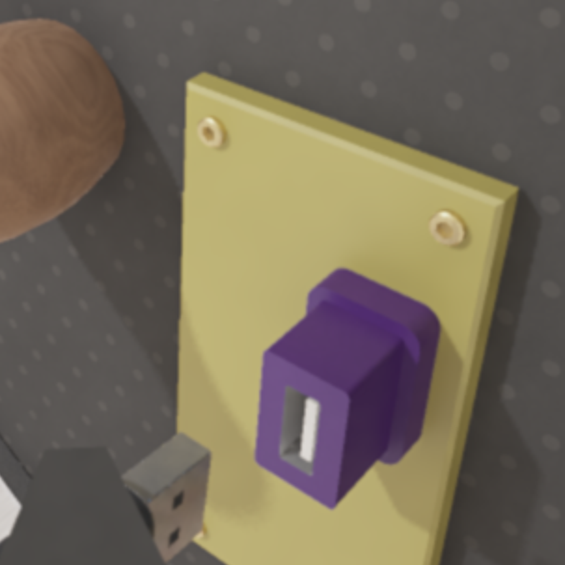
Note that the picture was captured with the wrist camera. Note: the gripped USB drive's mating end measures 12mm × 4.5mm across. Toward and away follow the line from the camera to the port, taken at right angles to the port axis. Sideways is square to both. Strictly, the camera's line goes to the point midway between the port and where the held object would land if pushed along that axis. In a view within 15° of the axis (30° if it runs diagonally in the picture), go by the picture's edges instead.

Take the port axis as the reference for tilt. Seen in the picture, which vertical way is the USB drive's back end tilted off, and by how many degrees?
Up, 3.0°
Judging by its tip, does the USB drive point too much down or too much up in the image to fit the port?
down
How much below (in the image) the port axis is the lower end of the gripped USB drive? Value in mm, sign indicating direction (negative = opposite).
-4.2
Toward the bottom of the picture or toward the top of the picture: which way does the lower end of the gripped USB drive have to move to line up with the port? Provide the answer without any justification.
Down
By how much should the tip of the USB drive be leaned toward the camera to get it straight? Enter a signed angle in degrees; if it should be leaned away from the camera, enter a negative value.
4.7°
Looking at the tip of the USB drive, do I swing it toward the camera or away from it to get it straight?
Toward
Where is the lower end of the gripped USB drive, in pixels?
[192, 481]
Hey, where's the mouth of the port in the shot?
[298, 431]
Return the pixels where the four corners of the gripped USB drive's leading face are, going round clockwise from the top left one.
[181, 429], [213, 450], [203, 531], [172, 510]
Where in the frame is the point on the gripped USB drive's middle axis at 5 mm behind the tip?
[164, 504]
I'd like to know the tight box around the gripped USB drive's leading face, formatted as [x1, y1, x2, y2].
[172, 429, 213, 531]
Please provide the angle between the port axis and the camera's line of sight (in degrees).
51.5°
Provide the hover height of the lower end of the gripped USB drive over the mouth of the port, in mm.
18.5 mm
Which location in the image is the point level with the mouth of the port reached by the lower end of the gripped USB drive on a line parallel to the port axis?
[285, 394]
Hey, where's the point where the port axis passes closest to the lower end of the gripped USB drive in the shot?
[207, 520]
